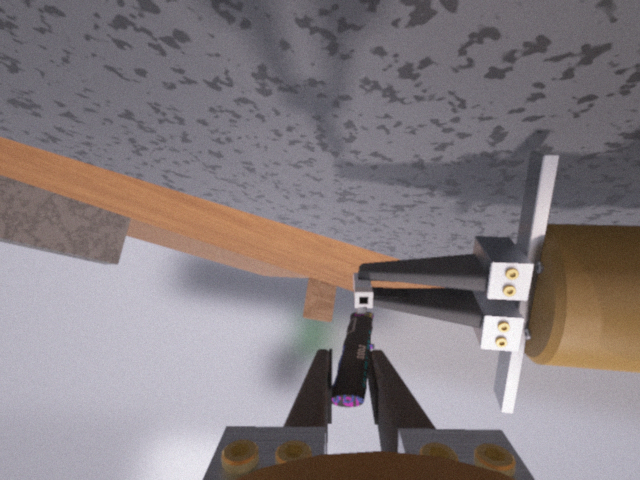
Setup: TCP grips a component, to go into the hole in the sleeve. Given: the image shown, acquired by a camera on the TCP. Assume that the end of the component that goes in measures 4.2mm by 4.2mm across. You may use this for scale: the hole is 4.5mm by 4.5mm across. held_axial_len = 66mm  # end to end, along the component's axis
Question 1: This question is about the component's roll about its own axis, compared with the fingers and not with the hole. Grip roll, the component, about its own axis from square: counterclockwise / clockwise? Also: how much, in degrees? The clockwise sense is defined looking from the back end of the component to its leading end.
Unclear from this view: probably between 18° clockwise and 12° counterclockwise. I'd look again from closer, or from another side.
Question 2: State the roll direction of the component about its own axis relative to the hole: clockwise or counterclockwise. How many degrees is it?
Can't tell exactly from this view: somewhere between 8° clockwise and 22° counterclockwise. I'd look again from closer, or from another side.
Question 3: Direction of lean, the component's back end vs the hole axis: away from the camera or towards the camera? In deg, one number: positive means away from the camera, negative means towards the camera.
-9
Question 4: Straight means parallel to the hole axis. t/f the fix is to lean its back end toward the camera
false
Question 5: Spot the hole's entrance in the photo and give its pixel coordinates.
[363, 300]
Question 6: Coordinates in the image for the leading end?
[362, 311]
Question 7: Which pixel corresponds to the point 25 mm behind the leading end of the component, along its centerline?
[358, 335]
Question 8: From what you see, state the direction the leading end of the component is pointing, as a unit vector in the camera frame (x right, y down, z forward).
[0.18, -0.20, 0.96]
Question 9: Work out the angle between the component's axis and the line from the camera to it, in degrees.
22
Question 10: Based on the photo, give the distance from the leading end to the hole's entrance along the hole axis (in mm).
9.7
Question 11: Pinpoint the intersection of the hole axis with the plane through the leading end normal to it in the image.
[365, 310]
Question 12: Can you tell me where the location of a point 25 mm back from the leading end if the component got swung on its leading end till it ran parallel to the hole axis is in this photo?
[366, 344]
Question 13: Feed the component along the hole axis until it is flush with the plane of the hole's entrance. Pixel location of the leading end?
[361, 300]
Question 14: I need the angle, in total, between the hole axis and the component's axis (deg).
11
